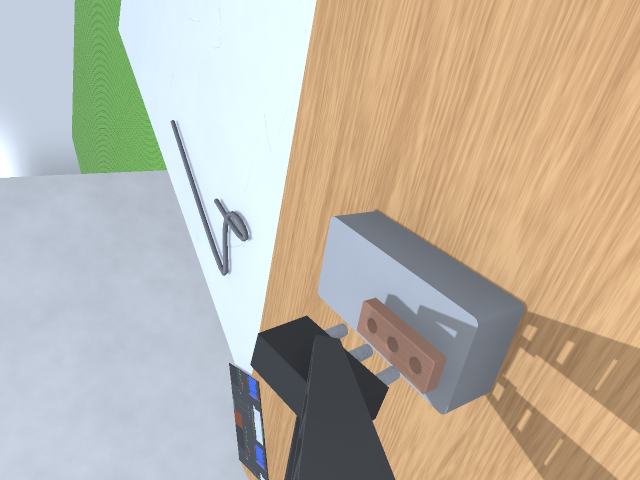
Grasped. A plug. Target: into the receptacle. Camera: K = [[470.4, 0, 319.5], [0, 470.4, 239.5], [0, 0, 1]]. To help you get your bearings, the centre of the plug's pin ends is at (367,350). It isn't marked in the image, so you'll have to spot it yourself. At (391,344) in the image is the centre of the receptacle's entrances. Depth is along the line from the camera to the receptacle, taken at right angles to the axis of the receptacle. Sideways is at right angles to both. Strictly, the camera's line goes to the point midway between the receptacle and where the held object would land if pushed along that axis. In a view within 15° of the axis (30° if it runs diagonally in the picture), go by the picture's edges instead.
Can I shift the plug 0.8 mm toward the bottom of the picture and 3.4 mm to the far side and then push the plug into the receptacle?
Not yet. Tilt the plug's back end 6° toward the top of the picture and 10° to the far side, pivoting on its leading end. Twist it 4° counterclockwise, as seen from its back end. Then make that move, and push it straight in.
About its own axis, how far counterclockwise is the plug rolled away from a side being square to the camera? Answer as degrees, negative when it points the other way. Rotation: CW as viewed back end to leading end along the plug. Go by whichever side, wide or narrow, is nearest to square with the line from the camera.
+32
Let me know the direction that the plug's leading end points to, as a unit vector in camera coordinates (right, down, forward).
[0.70, -0.15, 0.70]
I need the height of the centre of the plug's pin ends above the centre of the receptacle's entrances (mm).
13.3
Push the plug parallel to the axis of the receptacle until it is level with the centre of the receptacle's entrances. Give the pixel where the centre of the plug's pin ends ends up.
(396,340)
